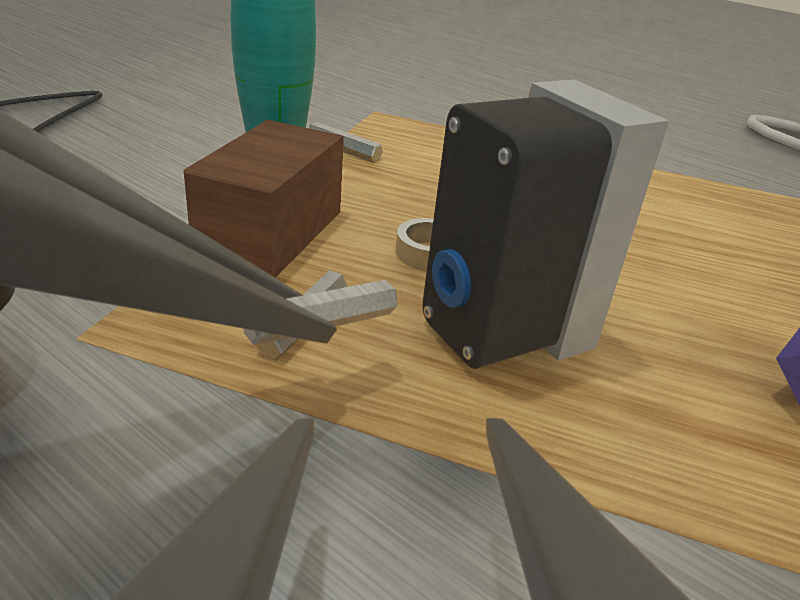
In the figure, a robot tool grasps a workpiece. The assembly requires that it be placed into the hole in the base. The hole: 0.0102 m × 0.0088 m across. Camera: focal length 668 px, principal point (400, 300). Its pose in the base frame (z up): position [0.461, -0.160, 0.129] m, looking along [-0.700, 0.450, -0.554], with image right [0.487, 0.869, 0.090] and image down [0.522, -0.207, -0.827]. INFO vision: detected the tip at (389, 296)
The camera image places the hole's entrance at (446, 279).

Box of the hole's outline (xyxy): [438, 263, 456, 295]
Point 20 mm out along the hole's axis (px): (387, 293)
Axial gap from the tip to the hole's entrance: 19.4 mm
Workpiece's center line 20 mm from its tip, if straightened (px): (324, 311)
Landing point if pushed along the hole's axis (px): (446, 283)
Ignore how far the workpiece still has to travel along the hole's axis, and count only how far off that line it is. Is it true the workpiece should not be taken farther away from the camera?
Yes
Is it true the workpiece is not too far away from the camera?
No
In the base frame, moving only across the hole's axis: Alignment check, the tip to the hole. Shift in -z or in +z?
+z
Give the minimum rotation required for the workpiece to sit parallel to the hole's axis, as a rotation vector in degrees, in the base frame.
[6, 0, -5]
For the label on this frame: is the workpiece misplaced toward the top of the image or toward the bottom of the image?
Bottom
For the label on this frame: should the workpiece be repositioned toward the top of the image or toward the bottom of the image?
Top
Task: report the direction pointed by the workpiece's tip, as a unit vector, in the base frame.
[-0.10, 0.99, -0.10]
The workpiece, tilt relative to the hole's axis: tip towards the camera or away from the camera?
Away
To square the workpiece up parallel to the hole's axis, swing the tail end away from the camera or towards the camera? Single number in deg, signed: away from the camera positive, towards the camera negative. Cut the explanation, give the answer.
8
